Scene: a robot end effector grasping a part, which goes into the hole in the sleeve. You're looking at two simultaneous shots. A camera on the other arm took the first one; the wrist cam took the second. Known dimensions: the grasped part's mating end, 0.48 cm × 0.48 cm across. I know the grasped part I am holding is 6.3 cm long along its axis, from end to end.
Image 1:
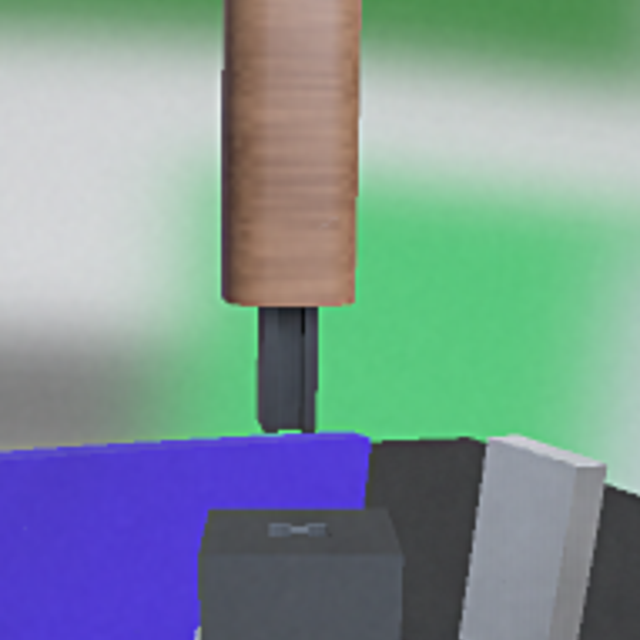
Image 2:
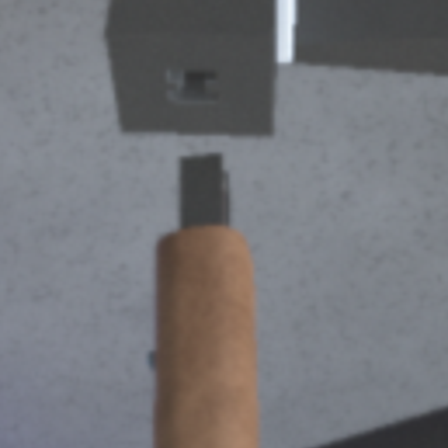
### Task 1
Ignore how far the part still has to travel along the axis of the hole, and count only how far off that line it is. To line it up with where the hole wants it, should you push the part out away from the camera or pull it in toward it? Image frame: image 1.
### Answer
Push out
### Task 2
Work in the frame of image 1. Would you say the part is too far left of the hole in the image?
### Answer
Yes
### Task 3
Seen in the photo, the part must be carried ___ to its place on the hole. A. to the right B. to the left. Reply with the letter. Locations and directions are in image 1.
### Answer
A
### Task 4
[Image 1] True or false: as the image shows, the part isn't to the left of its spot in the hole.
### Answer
False
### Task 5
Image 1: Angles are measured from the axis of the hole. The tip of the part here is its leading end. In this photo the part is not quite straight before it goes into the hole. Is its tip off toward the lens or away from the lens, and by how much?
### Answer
Away from the lens, 5°
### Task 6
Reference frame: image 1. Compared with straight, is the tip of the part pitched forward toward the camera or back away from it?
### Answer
The tip is pitched back away from the camera.
